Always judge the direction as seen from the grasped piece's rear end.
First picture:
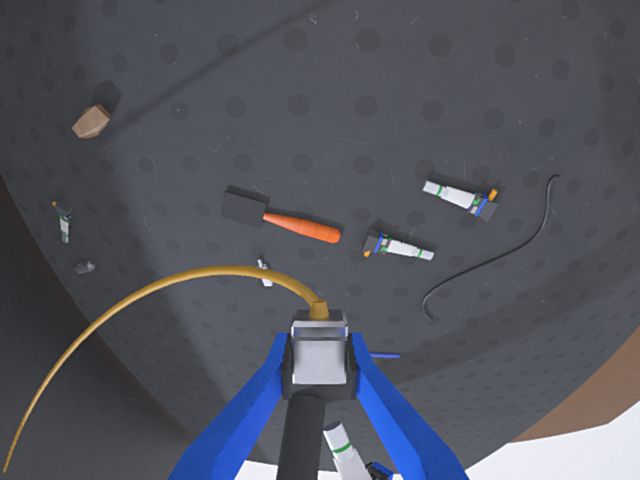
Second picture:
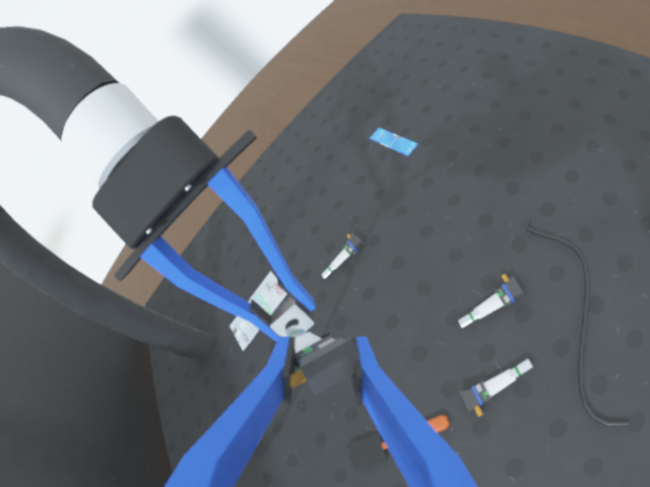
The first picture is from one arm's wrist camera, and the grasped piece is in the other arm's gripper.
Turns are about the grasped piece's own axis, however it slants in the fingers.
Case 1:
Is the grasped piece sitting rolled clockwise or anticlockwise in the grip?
anticlockwise
